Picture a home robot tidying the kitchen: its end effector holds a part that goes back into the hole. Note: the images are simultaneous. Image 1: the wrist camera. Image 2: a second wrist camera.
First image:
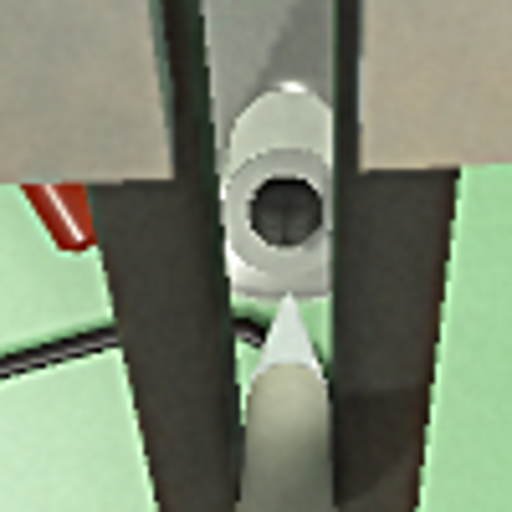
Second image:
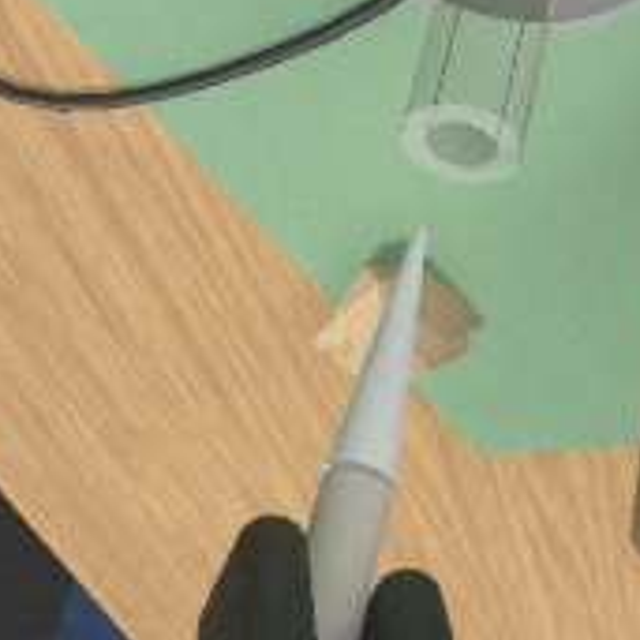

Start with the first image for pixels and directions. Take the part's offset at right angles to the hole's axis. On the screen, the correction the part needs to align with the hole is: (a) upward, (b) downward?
(a) upward

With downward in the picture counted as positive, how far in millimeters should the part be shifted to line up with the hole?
-8 mm
